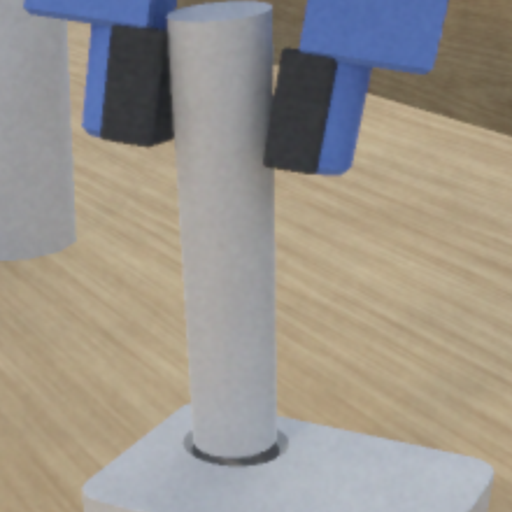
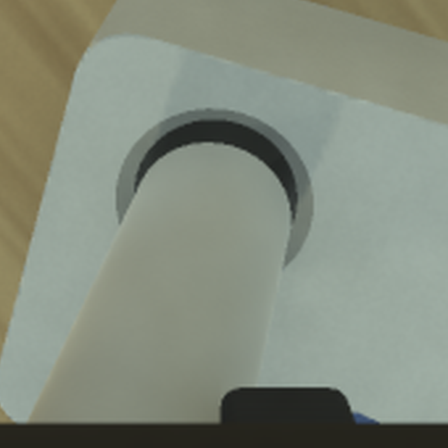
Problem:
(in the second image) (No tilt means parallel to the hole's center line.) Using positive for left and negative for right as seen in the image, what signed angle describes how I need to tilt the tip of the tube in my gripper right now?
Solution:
3°
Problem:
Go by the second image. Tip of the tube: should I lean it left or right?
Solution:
Left.
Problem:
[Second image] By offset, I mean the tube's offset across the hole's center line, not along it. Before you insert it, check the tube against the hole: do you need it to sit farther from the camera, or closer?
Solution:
Closer
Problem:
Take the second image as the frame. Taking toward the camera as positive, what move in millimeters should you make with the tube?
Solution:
1.0 mm
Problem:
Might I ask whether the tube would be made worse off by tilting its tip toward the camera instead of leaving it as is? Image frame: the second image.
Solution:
Yes
